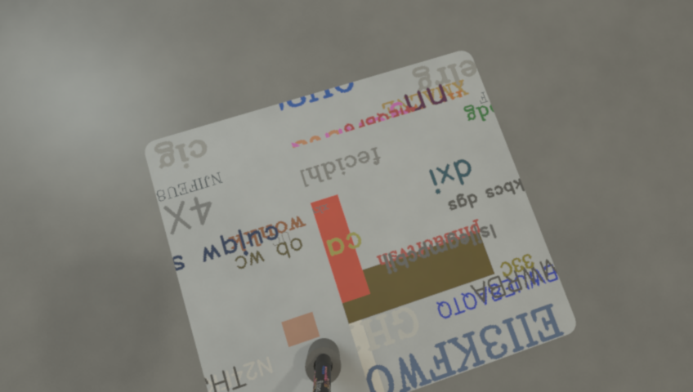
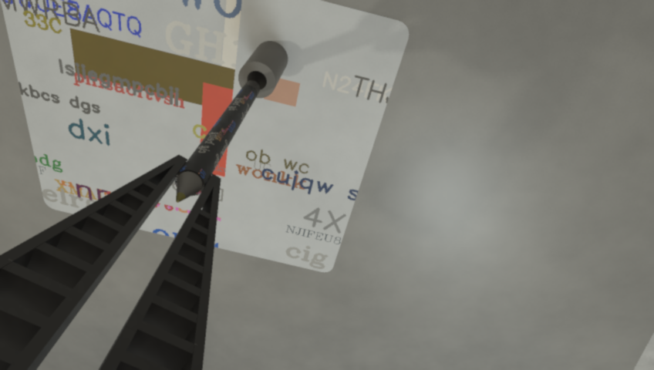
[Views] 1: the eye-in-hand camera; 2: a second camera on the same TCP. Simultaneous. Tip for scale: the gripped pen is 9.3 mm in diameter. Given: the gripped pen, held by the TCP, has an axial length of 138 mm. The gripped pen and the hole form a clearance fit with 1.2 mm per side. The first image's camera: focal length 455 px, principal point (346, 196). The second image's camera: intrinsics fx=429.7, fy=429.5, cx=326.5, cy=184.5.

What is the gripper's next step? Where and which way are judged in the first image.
Swing the gripped pen's back end 10° up in the image, pivoting on its leading end. Move the gripped pen 3.9 mm down in the image. Then push it straight in.
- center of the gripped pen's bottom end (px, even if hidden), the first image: (323, 360)
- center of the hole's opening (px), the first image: (323, 366)
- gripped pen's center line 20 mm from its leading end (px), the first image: (322, 374)
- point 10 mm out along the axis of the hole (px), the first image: (322, 369)
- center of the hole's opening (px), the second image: (256, 80)
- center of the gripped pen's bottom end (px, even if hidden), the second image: (252, 88)
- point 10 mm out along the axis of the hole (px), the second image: (252, 87)
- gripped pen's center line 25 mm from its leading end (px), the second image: (244, 99)
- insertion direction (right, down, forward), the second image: [0.11, -0.57, 0.82]
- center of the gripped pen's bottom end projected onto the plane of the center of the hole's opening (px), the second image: (253, 85)
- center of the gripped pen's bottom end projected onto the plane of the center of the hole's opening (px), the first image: (323, 359)
